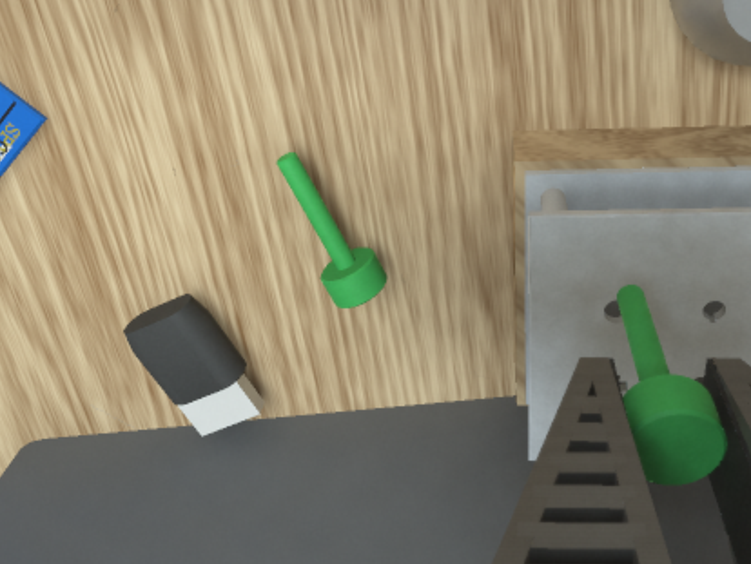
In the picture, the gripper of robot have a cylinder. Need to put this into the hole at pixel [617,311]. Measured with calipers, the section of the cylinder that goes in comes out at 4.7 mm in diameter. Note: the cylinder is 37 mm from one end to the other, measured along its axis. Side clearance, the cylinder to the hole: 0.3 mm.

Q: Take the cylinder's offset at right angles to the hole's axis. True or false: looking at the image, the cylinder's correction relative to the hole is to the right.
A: False
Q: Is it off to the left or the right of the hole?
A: right
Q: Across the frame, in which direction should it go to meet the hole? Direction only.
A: left
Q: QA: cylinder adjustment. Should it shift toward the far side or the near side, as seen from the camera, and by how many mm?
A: Far side, 9.0 mm
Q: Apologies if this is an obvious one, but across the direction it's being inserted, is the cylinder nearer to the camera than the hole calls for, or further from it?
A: nearer
